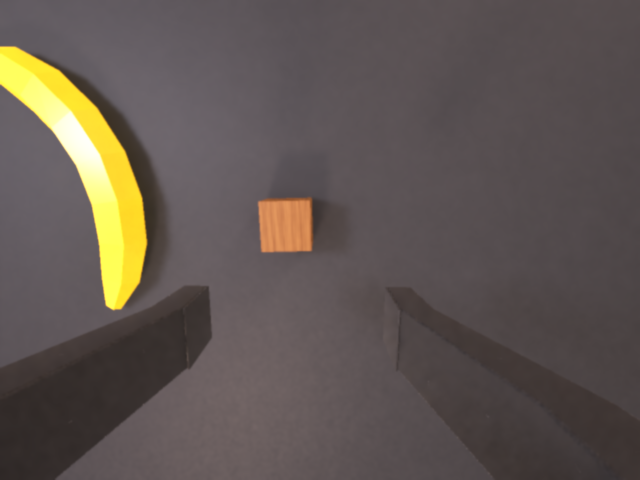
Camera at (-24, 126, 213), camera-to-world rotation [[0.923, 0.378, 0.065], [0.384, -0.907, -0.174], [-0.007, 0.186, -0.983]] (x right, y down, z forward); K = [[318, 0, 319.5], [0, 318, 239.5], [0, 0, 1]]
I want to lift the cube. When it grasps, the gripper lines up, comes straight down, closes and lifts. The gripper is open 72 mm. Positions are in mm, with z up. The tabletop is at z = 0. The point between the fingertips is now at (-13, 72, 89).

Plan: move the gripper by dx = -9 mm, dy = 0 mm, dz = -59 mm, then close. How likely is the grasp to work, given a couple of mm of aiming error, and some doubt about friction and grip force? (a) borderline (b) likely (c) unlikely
c

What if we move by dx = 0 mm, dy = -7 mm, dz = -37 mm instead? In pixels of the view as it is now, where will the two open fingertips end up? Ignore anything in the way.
(230, 295) and (364, 296)

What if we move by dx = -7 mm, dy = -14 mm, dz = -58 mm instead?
(225, 288) and (345, 289)

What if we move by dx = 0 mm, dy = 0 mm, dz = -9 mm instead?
(217, 303) and (380, 305)

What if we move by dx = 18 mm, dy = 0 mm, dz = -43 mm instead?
(267, 291) and (398, 292)
